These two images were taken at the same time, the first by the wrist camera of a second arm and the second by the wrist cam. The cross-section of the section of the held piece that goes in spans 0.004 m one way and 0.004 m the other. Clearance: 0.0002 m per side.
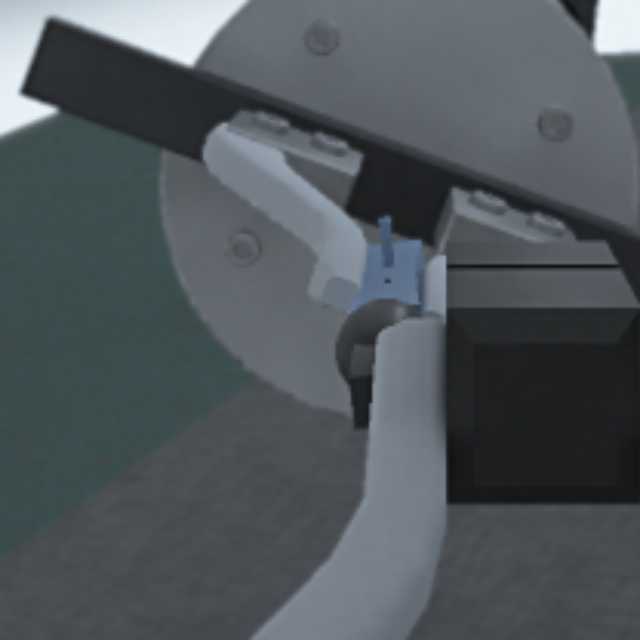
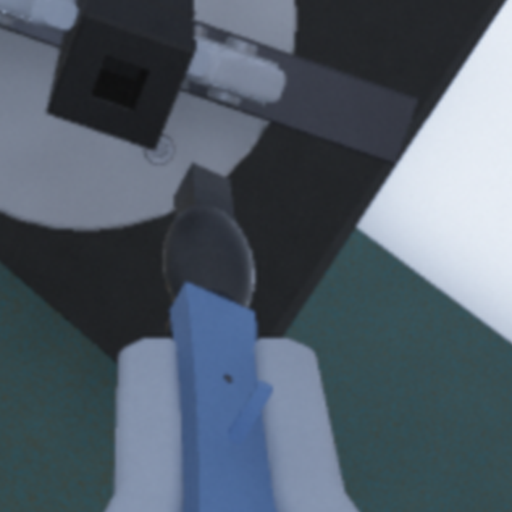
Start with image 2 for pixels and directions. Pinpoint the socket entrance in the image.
(120, 83)

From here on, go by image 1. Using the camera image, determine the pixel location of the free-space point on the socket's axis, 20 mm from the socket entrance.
(515, 266)

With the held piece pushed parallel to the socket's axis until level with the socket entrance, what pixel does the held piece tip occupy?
(376, 409)

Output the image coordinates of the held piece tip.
(378, 401)

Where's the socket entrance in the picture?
(526, 319)

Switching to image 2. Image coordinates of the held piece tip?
(201, 186)

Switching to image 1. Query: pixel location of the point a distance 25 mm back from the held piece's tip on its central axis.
(386, 319)

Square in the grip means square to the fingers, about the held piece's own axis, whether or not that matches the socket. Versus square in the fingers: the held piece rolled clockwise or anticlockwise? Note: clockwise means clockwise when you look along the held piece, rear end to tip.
Clockwise

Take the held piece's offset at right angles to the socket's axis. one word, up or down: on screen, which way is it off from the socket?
down

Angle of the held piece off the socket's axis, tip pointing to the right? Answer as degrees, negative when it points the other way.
+1

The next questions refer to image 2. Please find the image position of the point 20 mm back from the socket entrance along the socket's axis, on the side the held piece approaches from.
(111, 174)

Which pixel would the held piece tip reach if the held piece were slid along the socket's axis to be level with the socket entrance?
(200, 176)

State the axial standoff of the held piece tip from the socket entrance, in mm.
2.2

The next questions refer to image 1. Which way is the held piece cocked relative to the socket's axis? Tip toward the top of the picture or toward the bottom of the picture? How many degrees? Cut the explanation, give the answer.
1° down

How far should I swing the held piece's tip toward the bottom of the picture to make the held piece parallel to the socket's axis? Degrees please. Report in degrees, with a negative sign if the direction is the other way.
-1

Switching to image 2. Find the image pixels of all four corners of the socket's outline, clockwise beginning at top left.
(106, 56), (149, 71), (133, 110), (91, 96)

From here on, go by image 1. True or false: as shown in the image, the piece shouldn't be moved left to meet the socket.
True

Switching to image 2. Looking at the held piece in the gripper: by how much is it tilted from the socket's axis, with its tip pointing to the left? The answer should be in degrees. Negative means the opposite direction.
+1

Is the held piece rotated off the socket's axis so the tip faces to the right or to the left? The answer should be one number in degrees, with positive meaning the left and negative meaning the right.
+1

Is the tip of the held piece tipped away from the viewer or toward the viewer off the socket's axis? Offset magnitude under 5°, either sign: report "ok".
ok
